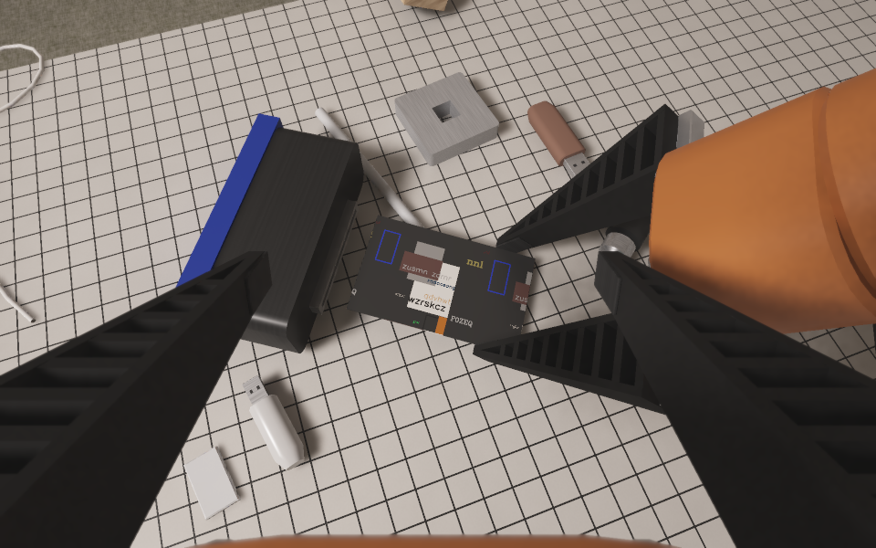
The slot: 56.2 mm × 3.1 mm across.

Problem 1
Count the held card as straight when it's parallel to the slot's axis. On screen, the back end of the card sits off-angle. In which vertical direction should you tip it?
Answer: Up
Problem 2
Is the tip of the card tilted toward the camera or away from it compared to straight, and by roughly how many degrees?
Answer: Toward the camera, 6°
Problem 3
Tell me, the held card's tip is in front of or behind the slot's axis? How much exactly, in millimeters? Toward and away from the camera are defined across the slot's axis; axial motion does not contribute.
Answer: in front, 1 mm
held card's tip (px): [362, 260]
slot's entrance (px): [339, 256]
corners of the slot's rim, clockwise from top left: [355, 208], [356, 211], [322, 307], [321, 305]
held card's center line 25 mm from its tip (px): [410, 273]
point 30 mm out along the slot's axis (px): [396, 268]
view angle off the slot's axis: 75°
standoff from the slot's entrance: 12 mm
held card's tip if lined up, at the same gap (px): [362, 261]
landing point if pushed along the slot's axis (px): [339, 255]
